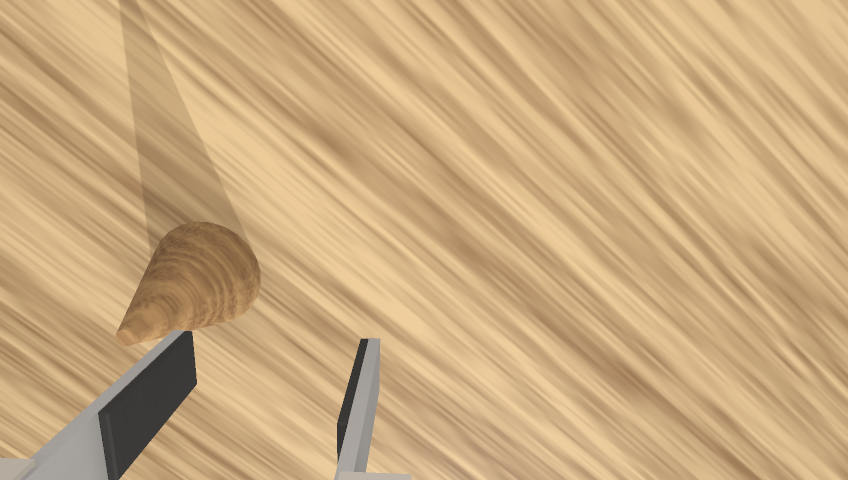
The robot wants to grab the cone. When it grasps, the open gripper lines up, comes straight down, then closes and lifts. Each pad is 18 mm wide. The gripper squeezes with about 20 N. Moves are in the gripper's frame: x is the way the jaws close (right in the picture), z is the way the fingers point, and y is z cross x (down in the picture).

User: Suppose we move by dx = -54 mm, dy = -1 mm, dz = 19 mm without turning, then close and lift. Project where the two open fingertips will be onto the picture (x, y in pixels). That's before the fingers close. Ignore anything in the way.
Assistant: [60, 320] and [207, 326]

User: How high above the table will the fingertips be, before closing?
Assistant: 54 mm

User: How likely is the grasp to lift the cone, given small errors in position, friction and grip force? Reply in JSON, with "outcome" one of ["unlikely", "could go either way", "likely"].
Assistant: {"outcome": "likely"}
